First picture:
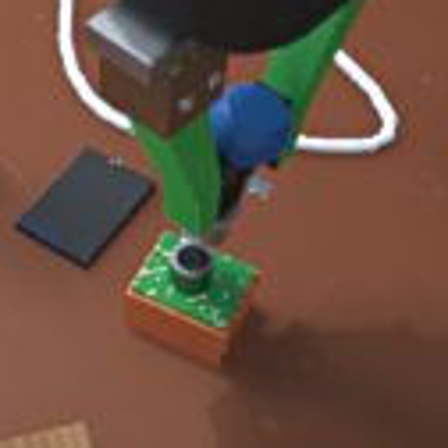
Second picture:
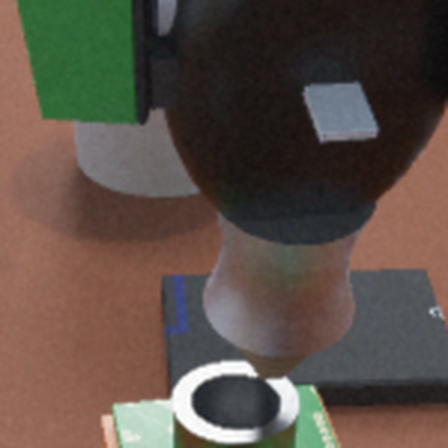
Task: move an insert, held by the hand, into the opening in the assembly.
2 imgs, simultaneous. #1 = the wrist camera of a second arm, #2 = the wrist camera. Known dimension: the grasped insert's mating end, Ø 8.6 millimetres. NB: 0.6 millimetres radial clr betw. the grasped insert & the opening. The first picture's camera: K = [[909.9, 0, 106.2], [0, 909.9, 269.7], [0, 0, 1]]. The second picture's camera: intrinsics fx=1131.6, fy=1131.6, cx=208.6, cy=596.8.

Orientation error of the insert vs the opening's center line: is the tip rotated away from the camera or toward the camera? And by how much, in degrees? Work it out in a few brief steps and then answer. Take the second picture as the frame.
Tip at (270, 367)
30 mm back along its center line: (304, 106)
If it were straight, that would be at (291, 74)
The difference has a component of 25.9 px toward the camera
At about 5.36 px/mm, that's 25.9 / 5.36 = 4.8 mm
Its top leans asin(4.8 / 30) = 9° that way, so its tip points away from the camera
Final answer: away, 9 deg
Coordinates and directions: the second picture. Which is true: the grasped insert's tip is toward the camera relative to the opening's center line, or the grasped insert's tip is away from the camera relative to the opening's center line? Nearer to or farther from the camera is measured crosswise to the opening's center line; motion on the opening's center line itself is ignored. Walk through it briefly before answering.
The second picture: tip at (270, 367), opening at (235, 401)
The first picture: tip at (196, 241), opening at (192, 258)
Let g be the gap along the axis, d the offset away from the second picture's camera, and s the offset to the right in the second picture
s ≈ 3.4 mm
In the second picture it looks 3.5 mm out along the axis: 0.79 g + 0.62 d - 0.01 s = 3.5
In the first picture it looks 0.4 mm across the axis (right is positive): -0.84 d + 0.54 s = 0.4
Solving: g = 3.1 mm, d = 1.7 mm
Final answer: away
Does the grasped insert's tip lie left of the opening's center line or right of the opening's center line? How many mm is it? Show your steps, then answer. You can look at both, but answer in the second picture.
Tip at (270, 367), opening at (235, 401)
Gap along the axis ≈ 3.2 mm
Pushed straight in, it lands at (268, 392)
Its miss has a component of 32.4 px right
Scale that way ≈ 9.5 px/mm
Offset = 32.4 / 9.5 = 3.4 mm
Final answer: right, 3.4 mm
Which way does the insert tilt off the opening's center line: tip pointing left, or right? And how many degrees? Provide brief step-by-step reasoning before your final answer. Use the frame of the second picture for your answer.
Tip at (270, 367)
30 mm back along its center line: (304, 106)
If it were straight, that would be at (291, 74)
The difference has a component of 13.8 px right
At about 12.12 px/mm, that's 13.8 / 12.12 = 1.1 mm
Its top leans asin(1.1 / 30) = 2° that way, so its tip points left
Final answer: left, 2 deg
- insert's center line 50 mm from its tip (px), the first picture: (244, 136)
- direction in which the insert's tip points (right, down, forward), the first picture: [-0.15, 0.49, 0.86]
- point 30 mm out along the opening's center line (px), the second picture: (248, 119)
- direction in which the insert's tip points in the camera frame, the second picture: [-0.05, 0.54, 0.84]
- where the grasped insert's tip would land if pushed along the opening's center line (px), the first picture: (195, 248)
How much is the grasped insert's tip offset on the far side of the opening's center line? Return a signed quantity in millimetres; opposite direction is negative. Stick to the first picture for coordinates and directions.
3.8
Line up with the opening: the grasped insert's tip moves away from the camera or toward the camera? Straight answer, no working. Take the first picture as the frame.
toward
